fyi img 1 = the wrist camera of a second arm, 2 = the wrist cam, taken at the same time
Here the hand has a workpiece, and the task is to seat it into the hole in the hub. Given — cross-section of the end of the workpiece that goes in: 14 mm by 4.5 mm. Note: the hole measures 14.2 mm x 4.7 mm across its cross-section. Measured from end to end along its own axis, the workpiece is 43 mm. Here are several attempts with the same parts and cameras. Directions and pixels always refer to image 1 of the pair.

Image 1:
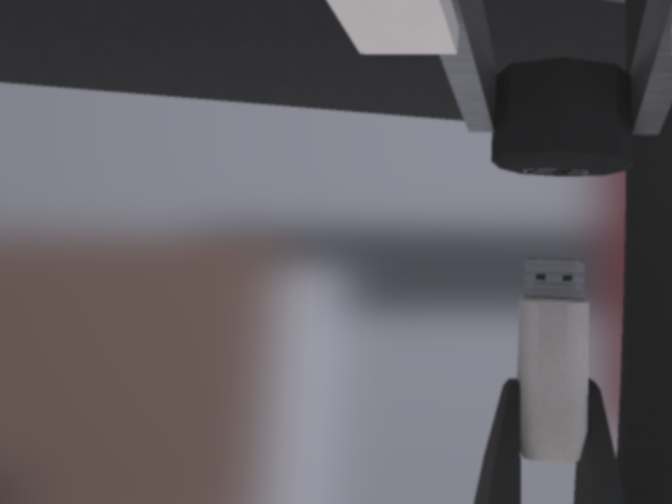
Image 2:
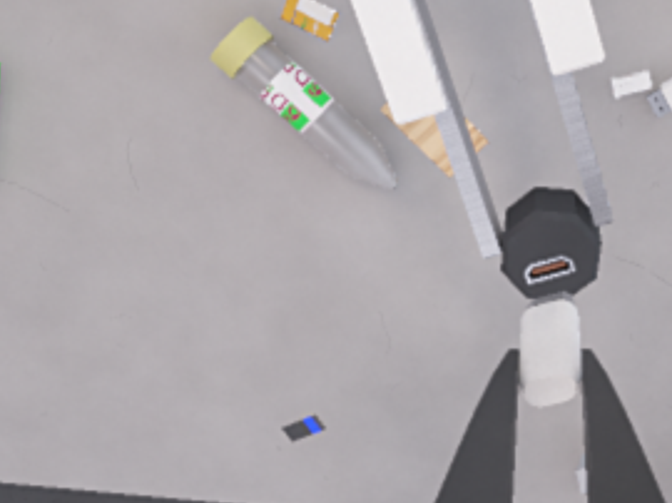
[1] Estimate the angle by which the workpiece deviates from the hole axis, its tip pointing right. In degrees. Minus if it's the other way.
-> 0
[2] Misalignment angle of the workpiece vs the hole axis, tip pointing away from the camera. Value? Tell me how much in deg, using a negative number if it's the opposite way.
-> 0
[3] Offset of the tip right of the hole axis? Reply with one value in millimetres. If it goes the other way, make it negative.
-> 0.1
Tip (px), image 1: (554, 258)
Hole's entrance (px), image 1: (555, 171)
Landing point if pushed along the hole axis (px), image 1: (555, 171)

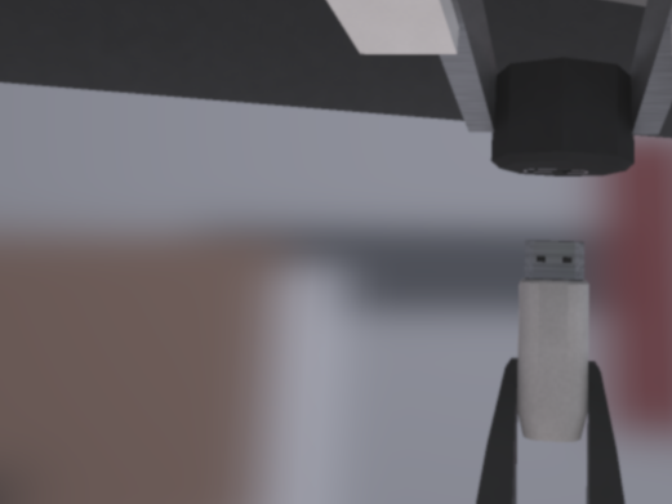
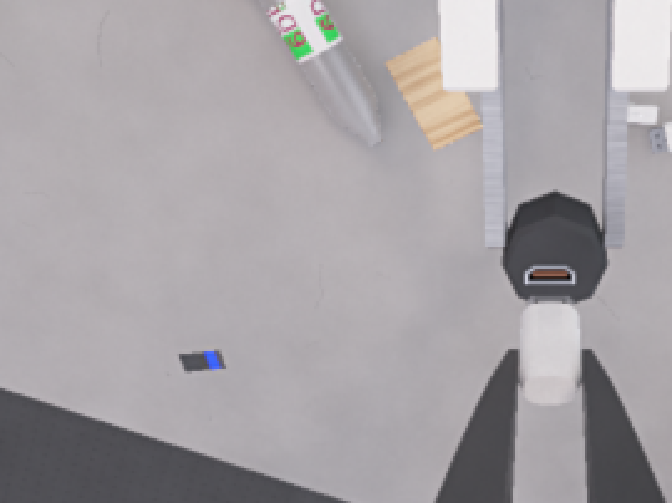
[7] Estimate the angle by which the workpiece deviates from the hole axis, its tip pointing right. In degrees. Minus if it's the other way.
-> 0
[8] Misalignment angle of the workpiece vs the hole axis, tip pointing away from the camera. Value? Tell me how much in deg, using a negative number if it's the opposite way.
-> 0
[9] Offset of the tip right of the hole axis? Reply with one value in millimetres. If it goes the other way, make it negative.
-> 0.0
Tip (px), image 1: (554, 240)
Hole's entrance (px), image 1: (555, 171)
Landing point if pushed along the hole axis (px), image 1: (555, 171)
